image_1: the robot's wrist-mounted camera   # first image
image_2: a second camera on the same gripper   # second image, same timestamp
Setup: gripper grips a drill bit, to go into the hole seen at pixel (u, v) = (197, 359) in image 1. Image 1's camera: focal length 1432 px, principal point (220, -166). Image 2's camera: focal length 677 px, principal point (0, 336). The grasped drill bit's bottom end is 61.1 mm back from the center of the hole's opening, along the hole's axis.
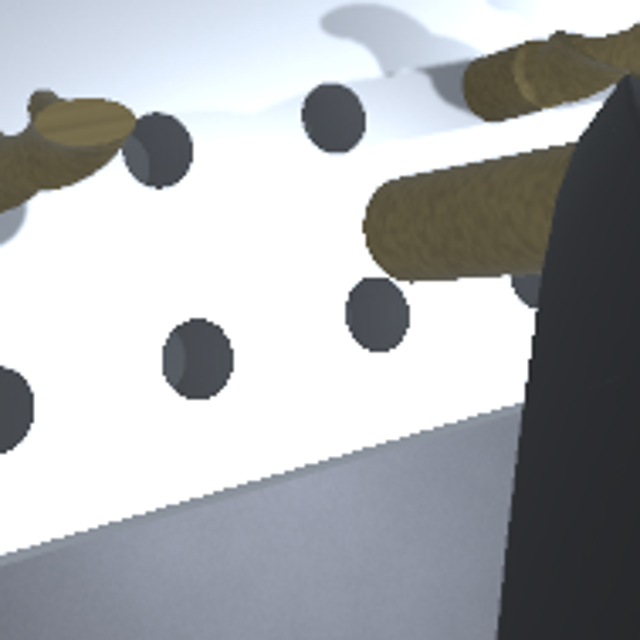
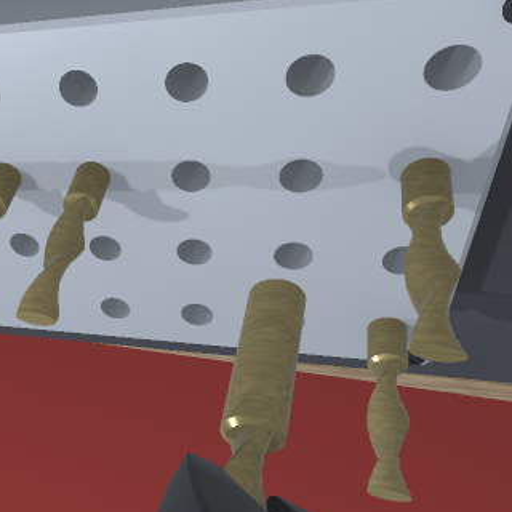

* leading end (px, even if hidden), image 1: (402, 230)
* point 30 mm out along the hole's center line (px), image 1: (287, 358)
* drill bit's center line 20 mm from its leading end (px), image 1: (517, 214)
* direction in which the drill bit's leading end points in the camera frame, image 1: [-0.41, 0.31, 0.86]
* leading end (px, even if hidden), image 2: (277, 294)
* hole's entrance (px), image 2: (310, 76)
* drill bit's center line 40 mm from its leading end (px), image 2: (246, 465)
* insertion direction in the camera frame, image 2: [0.32, -0.74, 0.58]
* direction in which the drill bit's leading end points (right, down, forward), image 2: [0.36, -0.73, 0.58]
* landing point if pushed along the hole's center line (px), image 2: (298, 121)
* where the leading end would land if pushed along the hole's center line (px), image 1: (192, 266)
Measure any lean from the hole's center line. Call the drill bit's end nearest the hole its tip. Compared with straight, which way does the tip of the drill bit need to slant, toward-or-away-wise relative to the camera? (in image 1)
Away from the camera
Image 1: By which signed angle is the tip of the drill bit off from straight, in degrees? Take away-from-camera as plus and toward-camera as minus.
-2°
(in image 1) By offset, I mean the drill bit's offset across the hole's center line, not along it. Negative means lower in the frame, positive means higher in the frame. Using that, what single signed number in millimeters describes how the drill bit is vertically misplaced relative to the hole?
+12 mm
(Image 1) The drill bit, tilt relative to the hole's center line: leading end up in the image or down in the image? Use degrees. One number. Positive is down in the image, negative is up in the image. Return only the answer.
-1
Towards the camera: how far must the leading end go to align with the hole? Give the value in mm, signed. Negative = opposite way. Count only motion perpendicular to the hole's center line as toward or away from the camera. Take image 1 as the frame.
0
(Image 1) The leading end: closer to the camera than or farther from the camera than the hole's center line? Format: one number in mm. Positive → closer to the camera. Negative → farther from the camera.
0
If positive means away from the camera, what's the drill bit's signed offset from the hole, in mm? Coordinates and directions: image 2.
+12 mm
